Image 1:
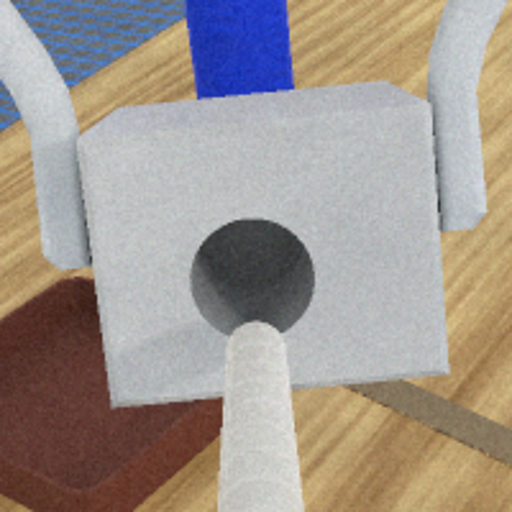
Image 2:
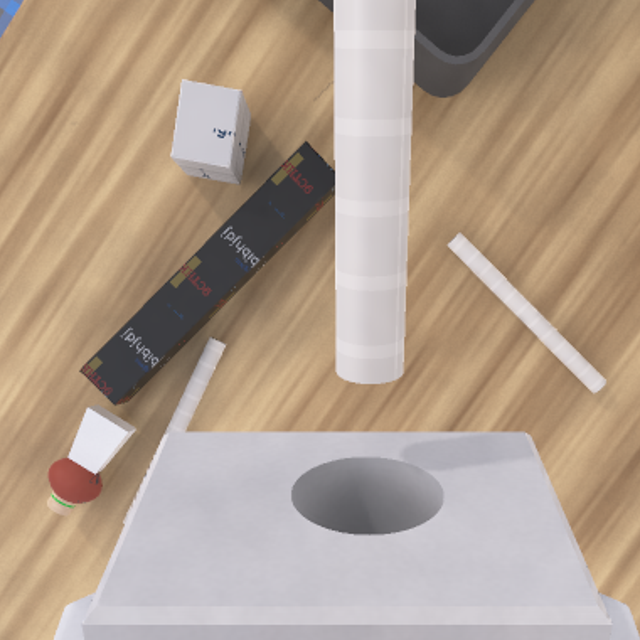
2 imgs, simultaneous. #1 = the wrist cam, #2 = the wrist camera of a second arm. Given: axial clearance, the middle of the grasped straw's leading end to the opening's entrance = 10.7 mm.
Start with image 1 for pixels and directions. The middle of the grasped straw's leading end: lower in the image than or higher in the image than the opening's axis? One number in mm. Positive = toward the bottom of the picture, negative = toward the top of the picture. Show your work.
Leading end at (256, 350), opening at (252, 280)
Gap along the axis ≈ 10.7 mm
Pushed straight in, it lands at (255, 327)
Its miss has a component of 47.6 px toward the bottom of the picture
Scale that way ≈ 7.89 px/mm
Offset = 47.6 / 7.89 = 6.0 mm
Answer: 6.0
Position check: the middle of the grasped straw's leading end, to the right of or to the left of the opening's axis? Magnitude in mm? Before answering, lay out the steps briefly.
Leading end at (256, 350), opening at (252, 280)
Gap along the axis ≈ 10.7 mm
Pushed straight in, it lands at (255, 327)
Its miss has a component of 2.9 px to the right
Scale that way ≈ 8.1 px/mm
Offset = 2.9 / 8.1 = 0.4 mm
Answer: 0.4 mm right
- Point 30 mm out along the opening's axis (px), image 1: (253, 341)
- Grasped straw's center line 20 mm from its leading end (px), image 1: (257, 401)
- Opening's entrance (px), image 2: (367, 492)
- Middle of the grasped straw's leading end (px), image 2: (369, 370)
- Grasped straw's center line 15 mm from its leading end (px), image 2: (371, 220)
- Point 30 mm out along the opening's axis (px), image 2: (371, 184)
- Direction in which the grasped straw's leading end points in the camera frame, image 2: [0.00, 0.89, 0.46]
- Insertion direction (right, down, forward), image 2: [0.00, 0.89, 0.46]
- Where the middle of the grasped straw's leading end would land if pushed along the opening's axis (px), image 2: (368, 464)
